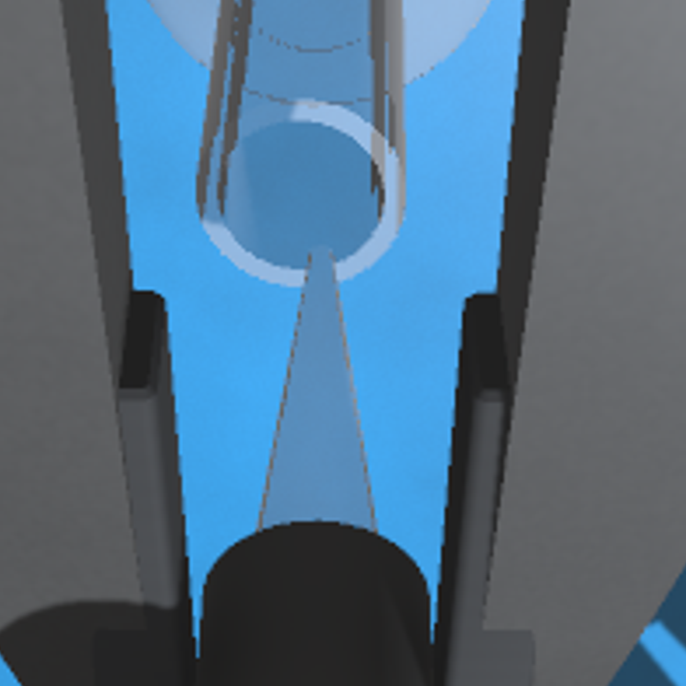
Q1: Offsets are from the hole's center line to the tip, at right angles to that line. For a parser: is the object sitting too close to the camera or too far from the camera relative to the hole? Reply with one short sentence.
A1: It is too far from the camera.
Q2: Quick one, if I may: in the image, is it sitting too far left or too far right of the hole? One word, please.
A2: right
